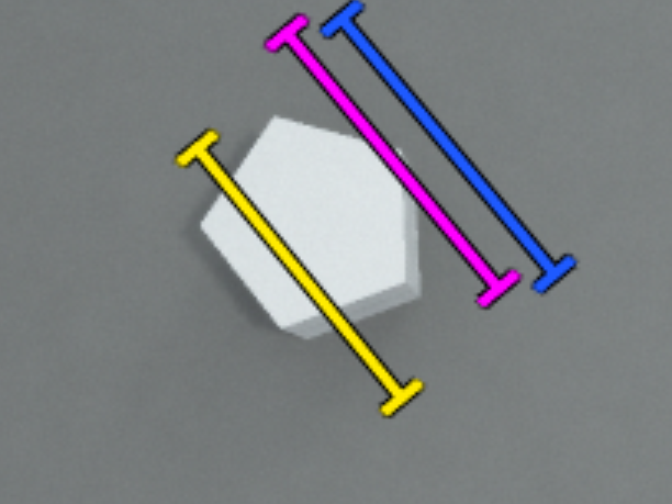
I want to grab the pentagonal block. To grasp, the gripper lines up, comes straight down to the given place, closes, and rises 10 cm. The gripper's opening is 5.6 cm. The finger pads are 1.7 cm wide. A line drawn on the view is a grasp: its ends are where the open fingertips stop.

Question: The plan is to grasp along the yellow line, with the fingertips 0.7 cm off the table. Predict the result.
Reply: It's held firmly, and lifts cleanly.
